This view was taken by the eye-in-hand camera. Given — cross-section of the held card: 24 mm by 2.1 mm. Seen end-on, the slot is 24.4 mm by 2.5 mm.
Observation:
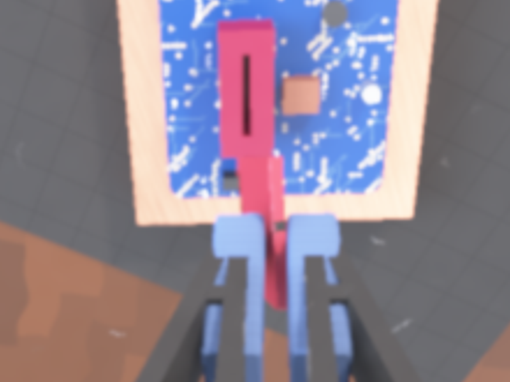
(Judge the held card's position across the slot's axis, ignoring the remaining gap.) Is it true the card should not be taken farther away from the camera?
No
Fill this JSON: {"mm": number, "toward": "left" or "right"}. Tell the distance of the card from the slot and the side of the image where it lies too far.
{"mm": 2.6, "toward": "left"}
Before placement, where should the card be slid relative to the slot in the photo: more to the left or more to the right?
It should be slid more to the right.
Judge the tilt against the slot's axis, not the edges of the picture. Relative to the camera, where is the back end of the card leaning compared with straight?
Toward the camera
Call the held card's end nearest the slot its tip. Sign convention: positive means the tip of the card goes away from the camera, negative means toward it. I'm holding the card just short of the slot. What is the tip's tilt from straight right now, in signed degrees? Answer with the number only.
20
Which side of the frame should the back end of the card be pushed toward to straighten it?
Left
